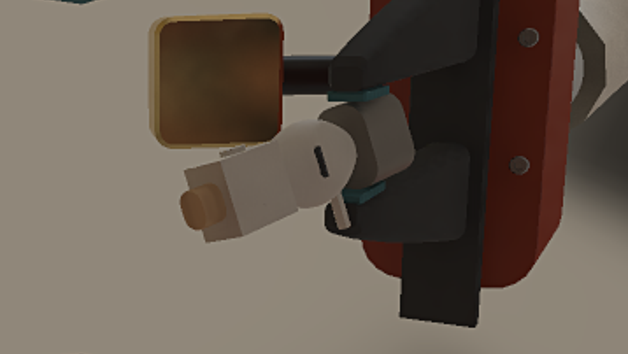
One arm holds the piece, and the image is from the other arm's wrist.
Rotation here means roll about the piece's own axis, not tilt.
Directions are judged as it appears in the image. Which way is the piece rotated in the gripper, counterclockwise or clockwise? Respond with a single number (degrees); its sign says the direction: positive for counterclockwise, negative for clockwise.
16.8
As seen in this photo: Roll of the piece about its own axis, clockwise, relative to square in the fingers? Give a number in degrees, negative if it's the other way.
-16.8
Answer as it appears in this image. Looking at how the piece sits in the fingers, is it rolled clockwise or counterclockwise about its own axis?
counterclockwise
